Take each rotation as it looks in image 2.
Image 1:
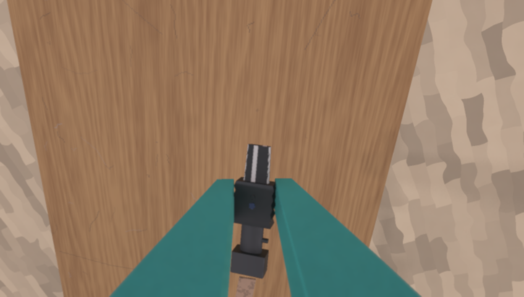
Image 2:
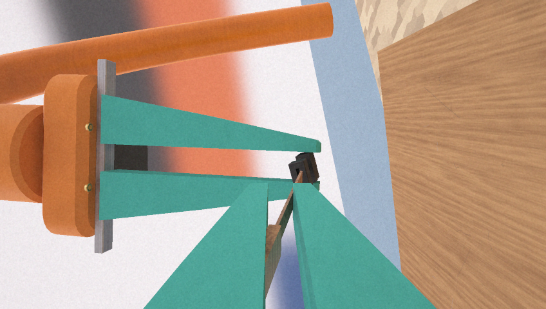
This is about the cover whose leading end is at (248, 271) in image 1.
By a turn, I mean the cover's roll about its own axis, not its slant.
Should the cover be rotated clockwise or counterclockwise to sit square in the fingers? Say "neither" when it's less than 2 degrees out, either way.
clockwise
